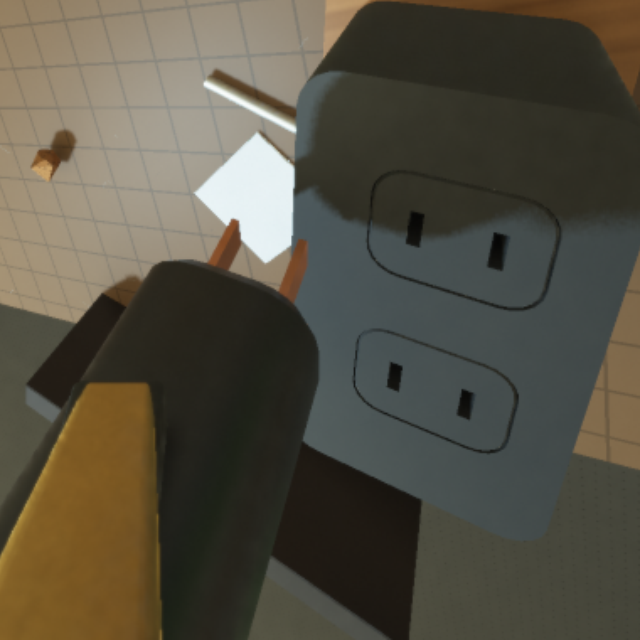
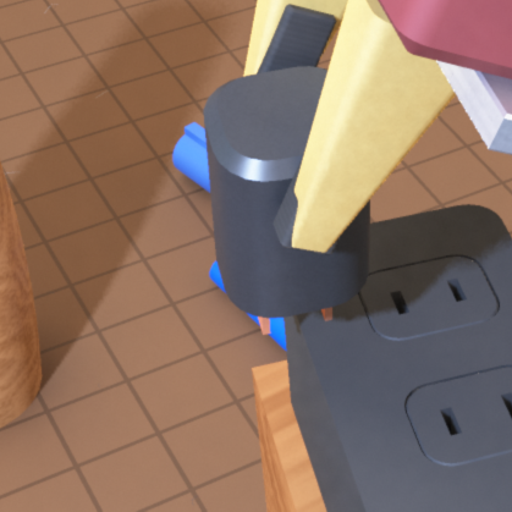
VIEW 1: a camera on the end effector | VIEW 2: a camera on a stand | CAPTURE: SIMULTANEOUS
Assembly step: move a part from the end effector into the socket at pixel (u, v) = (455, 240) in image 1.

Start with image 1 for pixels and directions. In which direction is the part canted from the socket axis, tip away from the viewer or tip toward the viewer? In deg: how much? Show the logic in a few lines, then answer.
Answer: Tip at (269, 239)
30 mm back along its center line: (193, 411)
If it were straight, that would be at (190, 389)
The difference has a component of 22.3 px away from the viewer
At about 4.65 px/mm, that's 22.3 / 4.65 = 4.8 mm
Its rear end leans asin(4.8 / 30) = 9° that way, so its tip points toward the viewer
Answer: toward, 9°

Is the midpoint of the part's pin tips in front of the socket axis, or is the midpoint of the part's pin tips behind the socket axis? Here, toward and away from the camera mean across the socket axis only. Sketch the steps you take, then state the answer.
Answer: Image 1: tip at (269, 239), socket at (455, 240)
Image 2: tip at (294, 316), socket at (428, 296)
Let g be the gap along the axis, d the offset away from image 1's camera, and s the offset to the right in image 1
s ≈ -28.7 mm
In image 1 it looks 6.7 mm out along the axis: 0.63 g + 0.76 d + 0.18 s = 6.7
In image 2 it looks -3.6 mm out along the axis: 0.73 g - 0.67 d + 0.09 s = -3.6
Solving: g = 7.3 mm, d = 9.5 mm
Answer: behind

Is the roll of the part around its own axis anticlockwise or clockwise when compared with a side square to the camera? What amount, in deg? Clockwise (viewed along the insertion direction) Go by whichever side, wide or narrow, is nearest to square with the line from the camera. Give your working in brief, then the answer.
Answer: Across its tip, its midline runs from (233, 228) to (307, 251)
Square to the camera, that would run from (234, 220) to (306, 259)
So it's rolled about 18° anticlockwise
Answer: anticlockwise, 18°

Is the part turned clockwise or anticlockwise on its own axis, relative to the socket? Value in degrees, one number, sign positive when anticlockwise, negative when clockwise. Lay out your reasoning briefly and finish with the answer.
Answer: Across its tip, its midline runs from (233, 228) to (307, 251)
Matched to the socket, that would run from (233, 228) to (307, 251)
So it's rolled about 0°
Answer: 0
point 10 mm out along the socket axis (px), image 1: (452, 284)
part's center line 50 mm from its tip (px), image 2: (288, 146)
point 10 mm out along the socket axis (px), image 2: (428, 261)
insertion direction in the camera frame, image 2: [-0.04, 0.79, 0.61]
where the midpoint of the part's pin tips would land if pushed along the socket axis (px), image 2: (296, 342)
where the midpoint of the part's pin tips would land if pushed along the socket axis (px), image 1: (283, 214)

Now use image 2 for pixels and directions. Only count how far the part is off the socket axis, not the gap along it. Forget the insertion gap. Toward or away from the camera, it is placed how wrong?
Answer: Too much toward the camera

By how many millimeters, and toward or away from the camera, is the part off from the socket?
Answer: 11.7 mm toward the camera.

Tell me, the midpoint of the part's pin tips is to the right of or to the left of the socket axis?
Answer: left
